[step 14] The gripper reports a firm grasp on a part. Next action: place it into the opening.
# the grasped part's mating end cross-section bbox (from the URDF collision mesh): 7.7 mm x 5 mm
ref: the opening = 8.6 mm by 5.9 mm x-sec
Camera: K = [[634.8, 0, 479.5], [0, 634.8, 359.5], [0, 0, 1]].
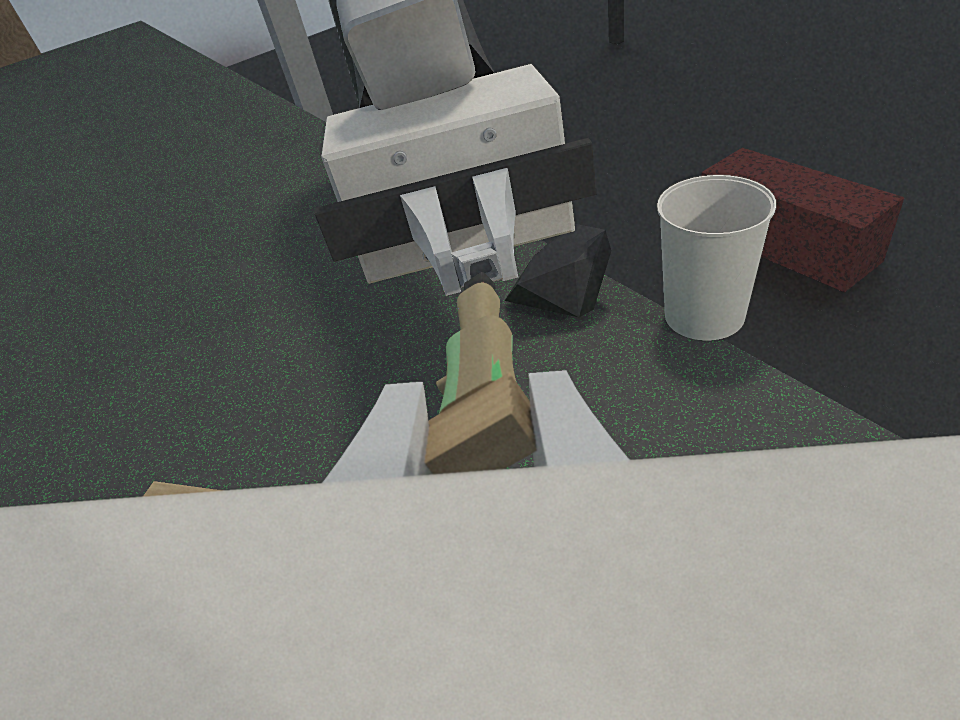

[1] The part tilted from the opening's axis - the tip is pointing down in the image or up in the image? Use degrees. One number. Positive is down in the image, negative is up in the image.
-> -9

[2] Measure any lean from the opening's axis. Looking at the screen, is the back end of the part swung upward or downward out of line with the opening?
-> downward

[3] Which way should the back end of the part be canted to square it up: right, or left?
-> It should be canted right.

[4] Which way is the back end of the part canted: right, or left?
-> It's canted left.

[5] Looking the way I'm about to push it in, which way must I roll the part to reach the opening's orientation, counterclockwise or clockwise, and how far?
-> Clockwise, 19°.

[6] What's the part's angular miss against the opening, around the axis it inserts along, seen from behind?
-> 19 degrees counterclockwise

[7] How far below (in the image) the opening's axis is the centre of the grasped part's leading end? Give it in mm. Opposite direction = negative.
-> +0.5

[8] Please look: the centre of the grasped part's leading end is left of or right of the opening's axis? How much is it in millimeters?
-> Left, 4.5 mm

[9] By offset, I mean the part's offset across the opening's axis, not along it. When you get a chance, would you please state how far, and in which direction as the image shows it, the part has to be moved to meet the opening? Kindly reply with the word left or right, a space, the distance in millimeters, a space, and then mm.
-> right 4.5 mm
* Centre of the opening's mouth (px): (482, 270)
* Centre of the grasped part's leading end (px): (478, 284)
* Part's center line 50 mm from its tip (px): (479, 360)
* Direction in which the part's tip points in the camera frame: [-0.01, -0.38, 0.92]
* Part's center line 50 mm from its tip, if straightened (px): (506, 319)
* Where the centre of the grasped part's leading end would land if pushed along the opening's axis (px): (468, 272)
